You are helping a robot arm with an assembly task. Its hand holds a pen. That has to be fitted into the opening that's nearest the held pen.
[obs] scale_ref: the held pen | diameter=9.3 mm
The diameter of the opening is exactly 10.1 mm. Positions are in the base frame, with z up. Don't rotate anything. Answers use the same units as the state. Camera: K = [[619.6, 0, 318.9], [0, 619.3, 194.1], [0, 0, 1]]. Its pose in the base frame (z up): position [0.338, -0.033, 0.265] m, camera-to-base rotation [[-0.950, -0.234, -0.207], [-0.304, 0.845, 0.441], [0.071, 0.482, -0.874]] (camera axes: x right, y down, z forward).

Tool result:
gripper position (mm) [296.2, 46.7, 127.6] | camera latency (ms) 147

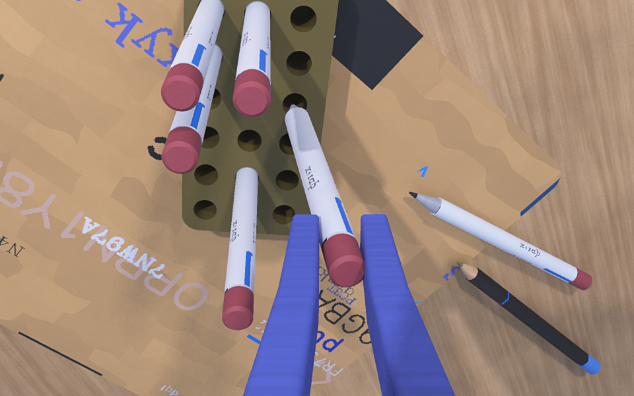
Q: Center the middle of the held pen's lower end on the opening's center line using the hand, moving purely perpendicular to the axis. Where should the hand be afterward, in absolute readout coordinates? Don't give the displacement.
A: [294.9, 47.3, 127.6]
